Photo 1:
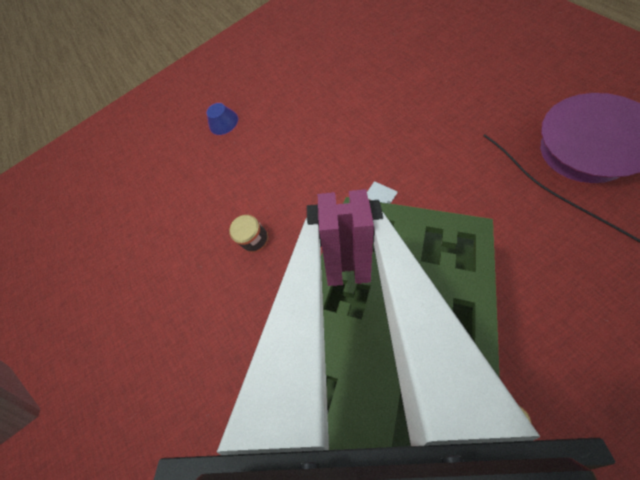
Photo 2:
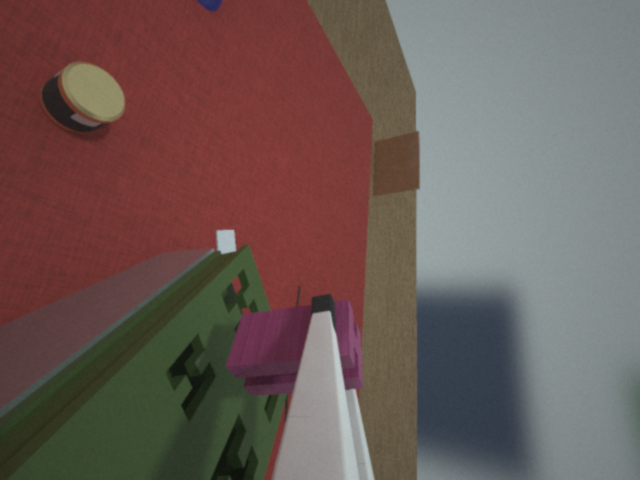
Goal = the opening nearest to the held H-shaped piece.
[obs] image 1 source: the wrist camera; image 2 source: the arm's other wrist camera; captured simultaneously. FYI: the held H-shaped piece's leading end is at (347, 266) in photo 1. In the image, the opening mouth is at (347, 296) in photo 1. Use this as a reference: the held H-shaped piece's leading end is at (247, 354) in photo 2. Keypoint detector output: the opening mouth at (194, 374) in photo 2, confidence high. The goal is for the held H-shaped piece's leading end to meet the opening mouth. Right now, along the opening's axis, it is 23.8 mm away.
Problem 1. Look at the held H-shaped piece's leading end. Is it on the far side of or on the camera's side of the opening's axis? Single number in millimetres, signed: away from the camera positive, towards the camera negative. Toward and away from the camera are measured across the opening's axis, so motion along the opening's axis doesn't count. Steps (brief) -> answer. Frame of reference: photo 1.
Photo 1: tip at (347, 266), opening at (347, 296)
Photo 2: tip at (247, 354), opening at (194, 374)
Let g be the gap along the axis, d the offset away from photo 1's camera, and s the offset to the right in photo 1
s ≈ 0.8 mm
In photo 1 it looks 19.0 mm out along the axis: 0.52 g + 0.85 d = 19.0
In photo 2 it looks 22.4 mm out along the axis: 0.82 g + 0.32 d + 0.47 s = 22.4
Solving: g = 23.8 mm, d = 7.8 mm
=> +7.8
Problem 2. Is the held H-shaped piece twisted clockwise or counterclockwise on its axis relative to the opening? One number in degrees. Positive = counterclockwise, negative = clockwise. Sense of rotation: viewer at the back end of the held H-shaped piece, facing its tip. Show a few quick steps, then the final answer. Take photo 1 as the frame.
Across its tip, its midline runs from (326, 268) to (367, 264)
Matched to the opening, that would run from (327, 262) to (367, 270)
So it's rolled about 21° counterclockwise
=> +21
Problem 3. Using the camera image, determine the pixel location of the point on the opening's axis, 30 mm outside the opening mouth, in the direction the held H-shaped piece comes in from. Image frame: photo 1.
(346, 270)
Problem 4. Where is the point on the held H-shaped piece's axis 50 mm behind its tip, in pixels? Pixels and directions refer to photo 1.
(344, 210)
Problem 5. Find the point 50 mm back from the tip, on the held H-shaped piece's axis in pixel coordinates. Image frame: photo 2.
(352, 343)
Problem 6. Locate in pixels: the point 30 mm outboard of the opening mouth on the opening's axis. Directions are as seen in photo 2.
(255, 367)
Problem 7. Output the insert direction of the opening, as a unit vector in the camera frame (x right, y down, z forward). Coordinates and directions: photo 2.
[-0.96, 0.19, 0.18]
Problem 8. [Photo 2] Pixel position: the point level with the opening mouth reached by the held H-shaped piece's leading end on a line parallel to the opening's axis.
(201, 360)
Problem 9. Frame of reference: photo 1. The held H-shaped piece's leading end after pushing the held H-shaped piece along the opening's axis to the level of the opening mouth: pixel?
(347, 287)
